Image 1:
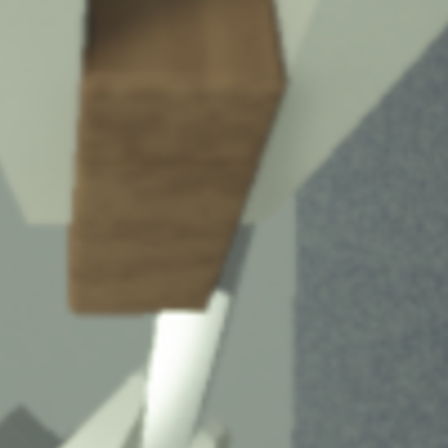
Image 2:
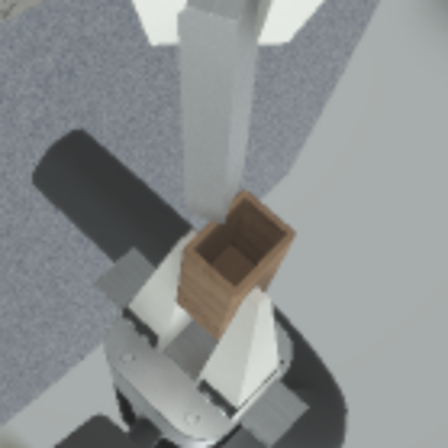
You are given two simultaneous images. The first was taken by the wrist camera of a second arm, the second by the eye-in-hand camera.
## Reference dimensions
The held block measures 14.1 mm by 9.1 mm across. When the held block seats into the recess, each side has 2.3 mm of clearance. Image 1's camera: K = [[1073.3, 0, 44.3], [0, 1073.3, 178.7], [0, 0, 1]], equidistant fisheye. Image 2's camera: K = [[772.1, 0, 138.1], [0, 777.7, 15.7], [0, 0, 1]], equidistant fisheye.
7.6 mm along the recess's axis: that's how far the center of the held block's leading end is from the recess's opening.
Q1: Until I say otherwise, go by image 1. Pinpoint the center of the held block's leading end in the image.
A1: [213, 242]
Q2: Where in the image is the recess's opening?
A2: [135, 234]
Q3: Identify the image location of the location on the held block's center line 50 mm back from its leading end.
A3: [185, 373]
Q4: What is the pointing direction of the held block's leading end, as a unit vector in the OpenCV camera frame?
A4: [-0.04, -0.52, -0.85]
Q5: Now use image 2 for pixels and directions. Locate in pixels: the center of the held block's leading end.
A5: [214, 192]
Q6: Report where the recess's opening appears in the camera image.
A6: [240, 241]
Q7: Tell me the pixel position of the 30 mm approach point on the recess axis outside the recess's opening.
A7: [256, 194]
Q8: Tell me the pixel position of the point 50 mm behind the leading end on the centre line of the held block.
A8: [219, 85]
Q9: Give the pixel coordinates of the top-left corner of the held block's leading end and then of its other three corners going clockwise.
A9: [207, 160], [243, 173], [222, 225], [185, 211]
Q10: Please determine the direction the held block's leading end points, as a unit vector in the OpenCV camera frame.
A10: [0.07, 0.58, 0.81]
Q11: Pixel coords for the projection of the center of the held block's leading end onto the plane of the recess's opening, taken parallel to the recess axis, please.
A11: [212, 204]
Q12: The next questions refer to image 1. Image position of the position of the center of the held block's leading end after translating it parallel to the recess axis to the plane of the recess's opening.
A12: [221, 217]
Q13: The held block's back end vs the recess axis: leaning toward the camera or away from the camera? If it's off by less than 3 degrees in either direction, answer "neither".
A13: neither
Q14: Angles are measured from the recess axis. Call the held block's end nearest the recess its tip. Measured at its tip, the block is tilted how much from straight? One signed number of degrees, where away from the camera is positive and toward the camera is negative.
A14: +1.5°
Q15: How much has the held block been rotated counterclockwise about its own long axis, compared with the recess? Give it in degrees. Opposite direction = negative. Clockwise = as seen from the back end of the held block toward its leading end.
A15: 21.8
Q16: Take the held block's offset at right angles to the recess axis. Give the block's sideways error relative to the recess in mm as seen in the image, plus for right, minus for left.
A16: +10.3 mm
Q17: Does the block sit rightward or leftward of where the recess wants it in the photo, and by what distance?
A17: Rightward, 10.3 mm
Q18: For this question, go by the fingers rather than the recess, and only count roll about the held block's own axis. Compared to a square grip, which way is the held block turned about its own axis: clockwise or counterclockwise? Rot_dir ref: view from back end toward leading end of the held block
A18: clockwise
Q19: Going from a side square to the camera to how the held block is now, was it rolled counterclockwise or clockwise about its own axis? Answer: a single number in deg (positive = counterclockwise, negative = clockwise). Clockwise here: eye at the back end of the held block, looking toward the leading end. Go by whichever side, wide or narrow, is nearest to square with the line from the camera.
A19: 7.1
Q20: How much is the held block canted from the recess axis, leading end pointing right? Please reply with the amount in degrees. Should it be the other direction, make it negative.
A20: -2.9
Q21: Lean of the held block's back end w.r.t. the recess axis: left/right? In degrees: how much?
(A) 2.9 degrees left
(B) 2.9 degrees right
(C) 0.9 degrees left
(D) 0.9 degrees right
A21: B
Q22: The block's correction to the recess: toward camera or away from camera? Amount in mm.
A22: Toward camera, 5.5 mm.
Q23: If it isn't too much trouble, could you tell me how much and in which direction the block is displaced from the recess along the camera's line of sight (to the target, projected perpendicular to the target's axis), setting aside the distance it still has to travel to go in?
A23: 5.5 mm away from the camera
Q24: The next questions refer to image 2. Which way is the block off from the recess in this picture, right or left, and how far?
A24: Left, 8.9 mm
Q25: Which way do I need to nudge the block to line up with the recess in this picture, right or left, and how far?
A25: Right, 8.9 mm
